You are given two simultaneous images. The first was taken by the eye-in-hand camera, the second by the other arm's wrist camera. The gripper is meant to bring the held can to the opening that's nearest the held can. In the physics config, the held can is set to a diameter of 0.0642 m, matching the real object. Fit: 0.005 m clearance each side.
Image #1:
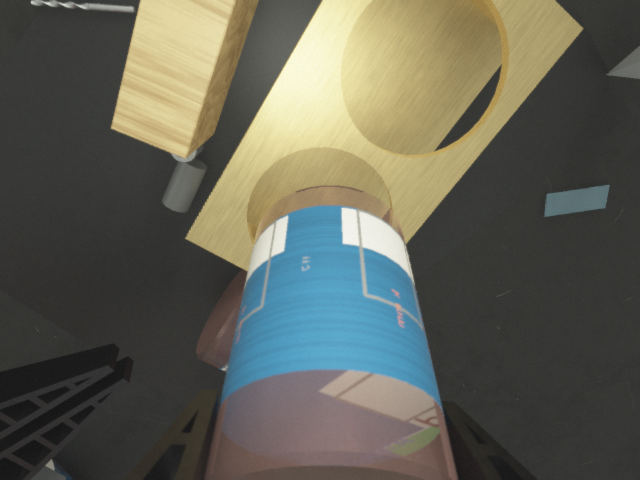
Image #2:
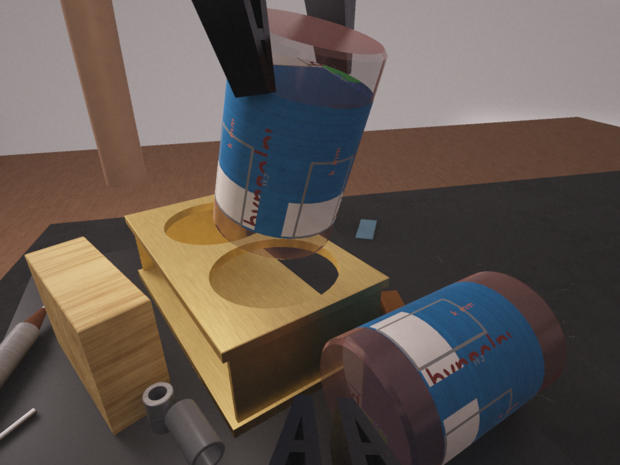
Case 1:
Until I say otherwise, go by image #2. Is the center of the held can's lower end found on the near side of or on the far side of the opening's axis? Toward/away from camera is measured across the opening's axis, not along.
Far side
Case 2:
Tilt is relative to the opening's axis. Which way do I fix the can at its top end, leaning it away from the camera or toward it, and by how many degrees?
Away from the camera, 12°
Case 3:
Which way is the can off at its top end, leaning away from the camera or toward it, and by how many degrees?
Toward the camera, 12°
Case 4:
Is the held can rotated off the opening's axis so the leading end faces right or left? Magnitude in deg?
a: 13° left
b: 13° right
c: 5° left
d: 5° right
a
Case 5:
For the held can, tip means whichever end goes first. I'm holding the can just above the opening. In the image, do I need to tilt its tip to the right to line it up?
Yes
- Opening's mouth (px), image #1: (320, 220)
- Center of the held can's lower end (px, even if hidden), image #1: (329, 243)
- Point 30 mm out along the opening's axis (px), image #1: (324, 246)
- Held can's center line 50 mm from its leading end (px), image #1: (329, 341)
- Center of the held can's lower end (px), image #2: (272, 222)
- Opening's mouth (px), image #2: (274, 268)
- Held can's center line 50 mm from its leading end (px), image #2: (290, 138)
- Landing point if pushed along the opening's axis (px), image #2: (275, 266)
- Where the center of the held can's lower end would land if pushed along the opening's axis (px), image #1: (324, 219)
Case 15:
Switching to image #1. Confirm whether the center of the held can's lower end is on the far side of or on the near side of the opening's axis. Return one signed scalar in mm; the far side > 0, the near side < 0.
0
